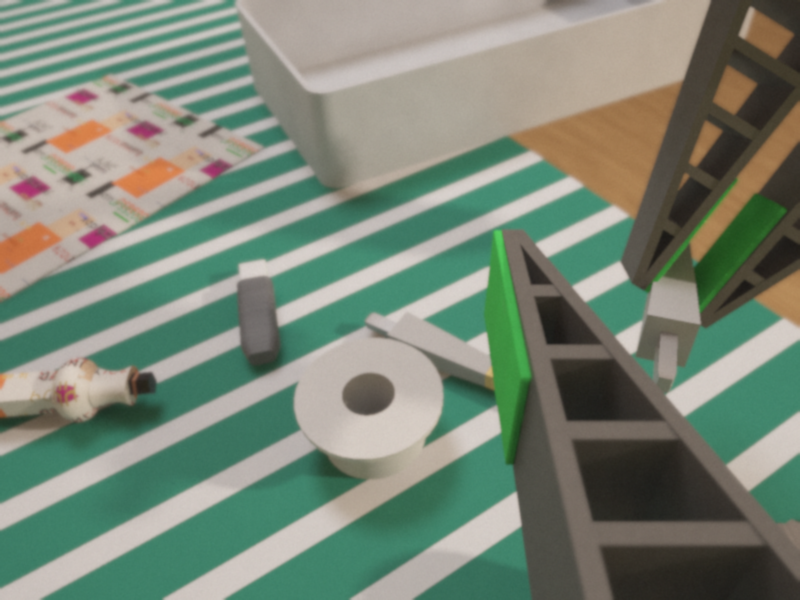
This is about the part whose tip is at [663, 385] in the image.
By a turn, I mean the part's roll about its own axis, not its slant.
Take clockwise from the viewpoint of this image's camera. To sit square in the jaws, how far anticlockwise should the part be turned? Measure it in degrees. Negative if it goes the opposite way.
-26

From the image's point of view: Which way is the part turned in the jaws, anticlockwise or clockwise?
Anticlockwise

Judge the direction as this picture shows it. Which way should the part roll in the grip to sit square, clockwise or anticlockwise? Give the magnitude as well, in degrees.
Clockwise, 26°

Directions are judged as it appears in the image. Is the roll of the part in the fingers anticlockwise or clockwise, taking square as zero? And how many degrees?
Anticlockwise, 26°
